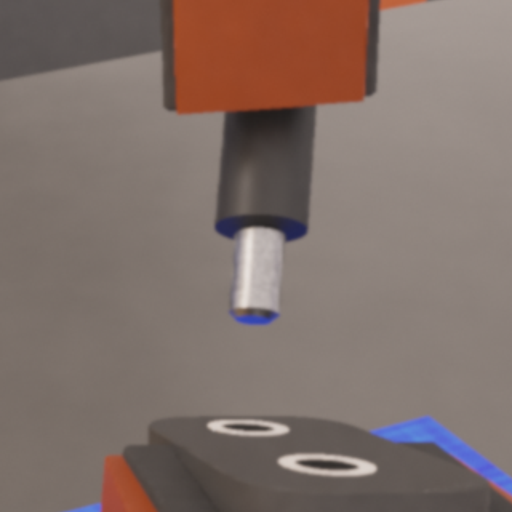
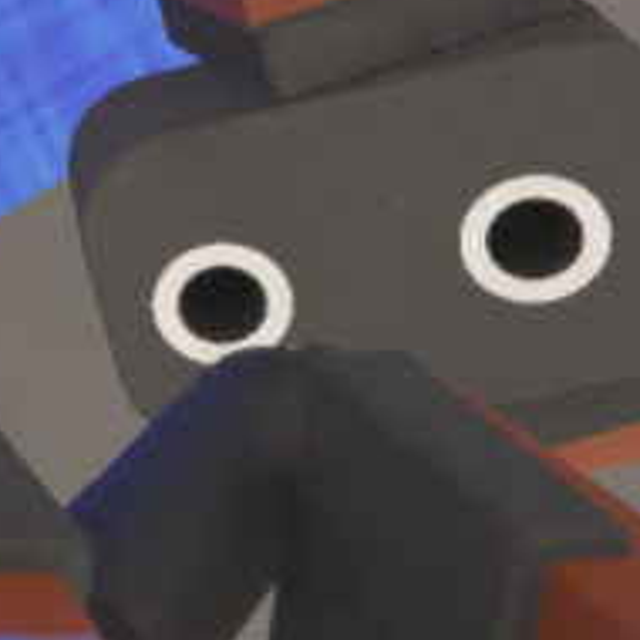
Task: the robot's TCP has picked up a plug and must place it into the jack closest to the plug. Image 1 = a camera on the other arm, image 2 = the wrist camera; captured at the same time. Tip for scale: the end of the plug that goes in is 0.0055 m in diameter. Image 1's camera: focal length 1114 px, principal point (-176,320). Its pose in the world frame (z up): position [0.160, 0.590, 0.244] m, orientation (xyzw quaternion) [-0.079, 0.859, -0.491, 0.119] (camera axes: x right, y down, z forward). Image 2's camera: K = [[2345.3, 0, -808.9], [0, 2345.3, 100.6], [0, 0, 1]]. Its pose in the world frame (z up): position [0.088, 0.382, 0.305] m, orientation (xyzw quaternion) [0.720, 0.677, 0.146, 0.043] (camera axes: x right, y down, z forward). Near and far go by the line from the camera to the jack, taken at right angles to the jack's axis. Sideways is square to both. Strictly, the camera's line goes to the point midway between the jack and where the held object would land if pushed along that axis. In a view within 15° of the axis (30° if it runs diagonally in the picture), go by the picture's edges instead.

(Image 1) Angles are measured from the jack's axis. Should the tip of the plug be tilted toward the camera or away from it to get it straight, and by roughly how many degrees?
Away from the camera, 20°
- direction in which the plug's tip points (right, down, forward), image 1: [-0.16, 0.96, -0.22]
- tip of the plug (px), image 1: (253,320)
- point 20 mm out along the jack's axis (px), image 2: (260,416)
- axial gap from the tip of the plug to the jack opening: 13.1 mm
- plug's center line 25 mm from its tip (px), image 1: (269,118)
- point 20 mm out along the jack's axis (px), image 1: (252,258)
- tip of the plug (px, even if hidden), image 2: (313,380)
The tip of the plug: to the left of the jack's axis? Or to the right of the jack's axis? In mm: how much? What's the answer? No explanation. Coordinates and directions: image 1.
right, 0.3 mm
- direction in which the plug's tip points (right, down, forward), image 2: [0.60, -0.17, 0.78]
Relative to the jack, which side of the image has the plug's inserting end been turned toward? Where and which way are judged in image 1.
Left
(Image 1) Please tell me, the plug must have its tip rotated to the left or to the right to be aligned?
To the right.
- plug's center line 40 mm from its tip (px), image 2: (140,581)
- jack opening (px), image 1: (247,427)
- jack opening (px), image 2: (222,304)
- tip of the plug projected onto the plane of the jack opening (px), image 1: (250,434)
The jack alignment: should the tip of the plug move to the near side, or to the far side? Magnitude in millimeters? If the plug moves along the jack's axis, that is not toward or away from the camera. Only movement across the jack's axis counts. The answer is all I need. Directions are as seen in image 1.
far side, 4.0 mm
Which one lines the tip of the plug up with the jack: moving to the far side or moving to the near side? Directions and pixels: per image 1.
far side
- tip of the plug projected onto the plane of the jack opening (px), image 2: (284,309)
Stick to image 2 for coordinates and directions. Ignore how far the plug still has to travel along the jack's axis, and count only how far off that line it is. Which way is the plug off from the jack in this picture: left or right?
right
